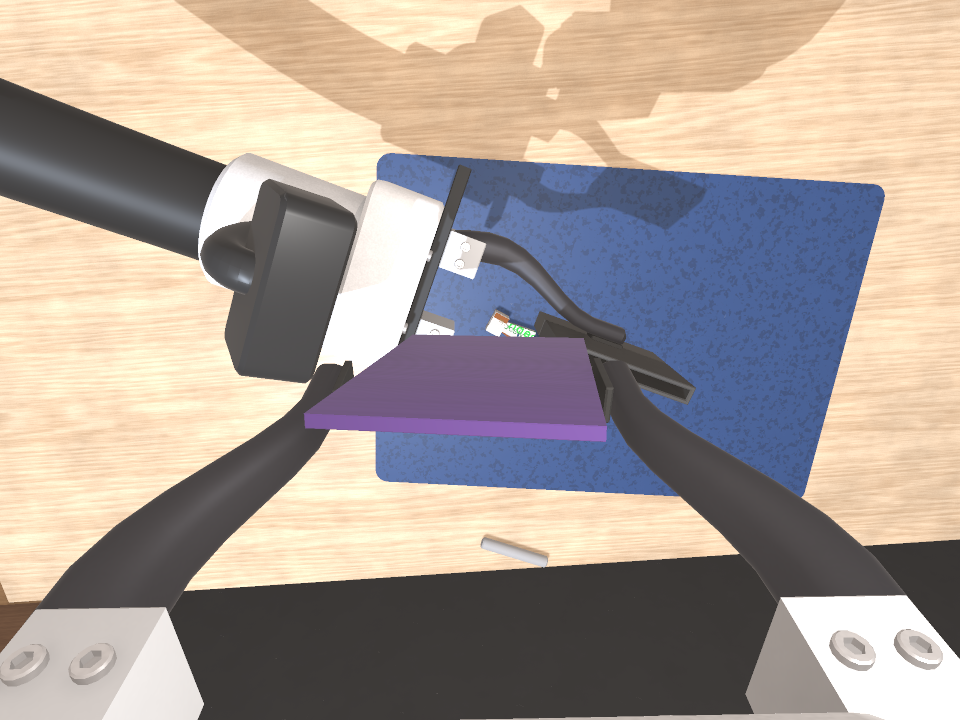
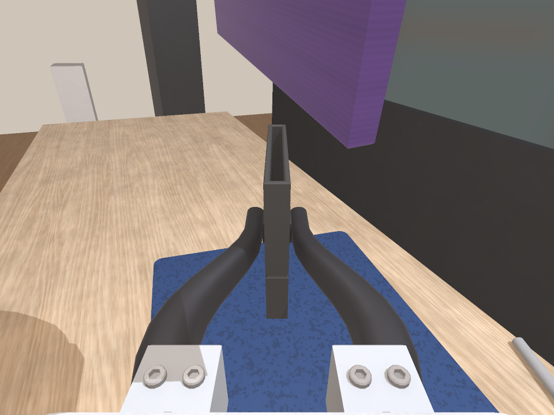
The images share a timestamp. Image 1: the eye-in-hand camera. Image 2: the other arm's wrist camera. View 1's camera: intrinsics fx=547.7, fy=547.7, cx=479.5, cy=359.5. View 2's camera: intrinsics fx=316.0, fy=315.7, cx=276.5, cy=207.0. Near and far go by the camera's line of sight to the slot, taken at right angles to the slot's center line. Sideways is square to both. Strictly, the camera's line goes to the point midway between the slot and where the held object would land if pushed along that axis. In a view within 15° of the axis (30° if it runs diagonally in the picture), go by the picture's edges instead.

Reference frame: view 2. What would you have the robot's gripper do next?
Tilt the held panel's rear end 9° away from the camera, pivoting on its leading end. Roll it 21° clockwise, as seen from its rear end. Shift the held panel 3 mm right and 62 mm away from the camera. Then slide it straight in.
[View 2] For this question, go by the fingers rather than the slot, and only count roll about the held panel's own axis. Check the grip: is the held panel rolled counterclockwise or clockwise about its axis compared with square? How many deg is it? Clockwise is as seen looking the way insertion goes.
0°
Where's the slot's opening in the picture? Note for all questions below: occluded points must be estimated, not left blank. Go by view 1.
(623, 372)
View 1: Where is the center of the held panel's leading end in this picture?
(496, 340)
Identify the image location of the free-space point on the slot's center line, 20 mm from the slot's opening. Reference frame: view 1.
(636, 387)
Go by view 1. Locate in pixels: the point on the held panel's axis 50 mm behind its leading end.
(477, 375)
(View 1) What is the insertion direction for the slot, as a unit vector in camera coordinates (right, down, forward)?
[-0.02, -0.28, 0.96]
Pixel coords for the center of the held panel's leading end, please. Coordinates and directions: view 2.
(264, 67)
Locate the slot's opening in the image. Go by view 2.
(277, 146)
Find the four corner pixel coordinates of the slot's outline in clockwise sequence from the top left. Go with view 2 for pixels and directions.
(272, 125), (281, 125), (284, 180), (269, 180)
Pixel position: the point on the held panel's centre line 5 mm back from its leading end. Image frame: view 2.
(264, 35)
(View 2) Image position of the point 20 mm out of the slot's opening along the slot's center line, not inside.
(277, 94)
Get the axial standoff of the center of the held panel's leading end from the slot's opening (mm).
36 mm
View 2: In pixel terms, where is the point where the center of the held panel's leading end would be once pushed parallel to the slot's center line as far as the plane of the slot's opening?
(267, 236)
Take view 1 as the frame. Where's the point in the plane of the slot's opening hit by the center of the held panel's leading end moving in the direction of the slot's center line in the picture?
(492, 320)
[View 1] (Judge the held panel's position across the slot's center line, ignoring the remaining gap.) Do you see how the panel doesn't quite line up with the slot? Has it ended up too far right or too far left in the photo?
It's ended up too far left.
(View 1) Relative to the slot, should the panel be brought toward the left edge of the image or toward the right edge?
It should be brought toward the right edge.
